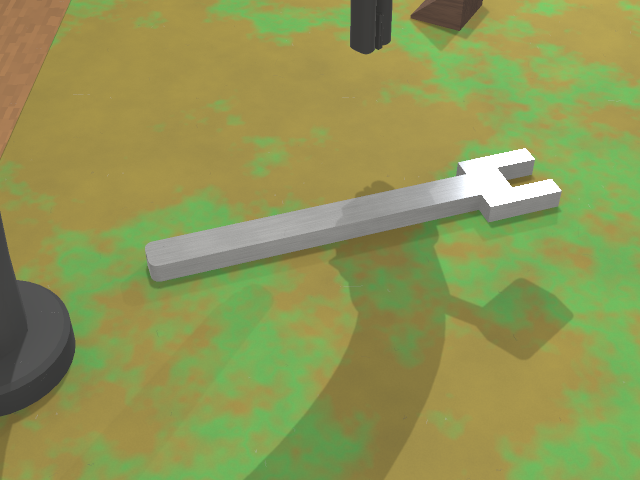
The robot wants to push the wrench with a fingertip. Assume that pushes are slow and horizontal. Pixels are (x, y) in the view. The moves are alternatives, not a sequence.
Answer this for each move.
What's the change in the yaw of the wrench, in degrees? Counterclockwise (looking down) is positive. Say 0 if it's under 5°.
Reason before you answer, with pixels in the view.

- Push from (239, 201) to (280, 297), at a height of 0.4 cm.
Center of mass: (373, 213)
Looking along the push, its line passes 8.1 cm right of the center of mass.
Pushing on the right turns it counterclockwise.
Answer: 26

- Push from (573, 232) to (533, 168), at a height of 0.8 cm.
Center of mass: (373, 213)
Looking along the push, its line passes 12.2 cm right of the center of mass.
Pushing on the right turns it counterclockwise.
Answer: 14
